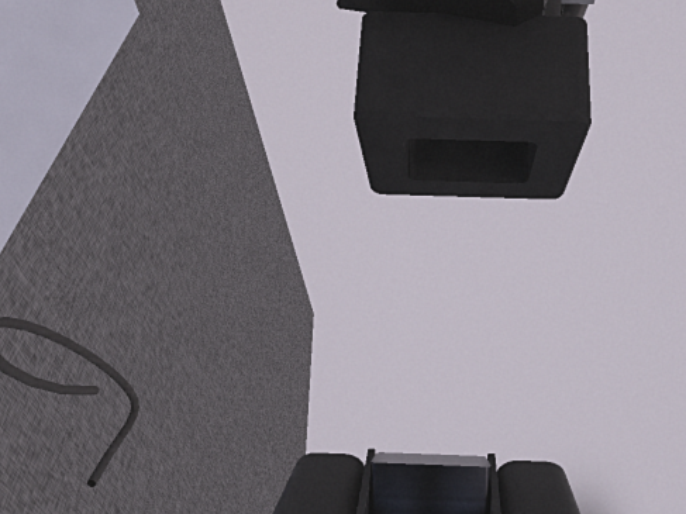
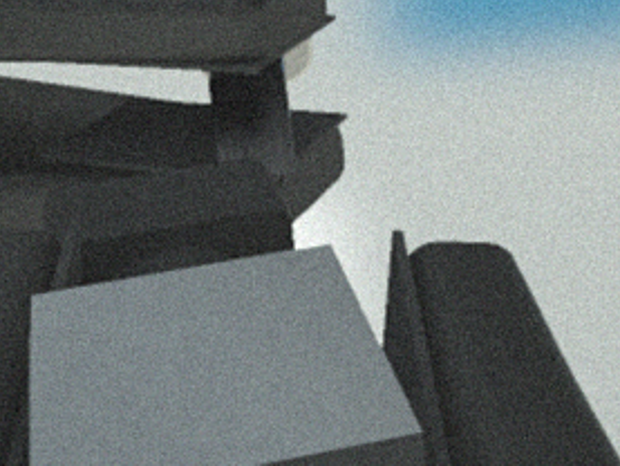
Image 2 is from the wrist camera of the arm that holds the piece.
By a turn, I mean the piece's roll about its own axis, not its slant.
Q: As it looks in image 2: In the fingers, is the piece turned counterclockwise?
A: yes
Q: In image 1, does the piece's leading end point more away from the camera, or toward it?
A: toward
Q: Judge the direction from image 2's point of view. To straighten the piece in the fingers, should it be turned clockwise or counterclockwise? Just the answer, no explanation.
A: clockwise
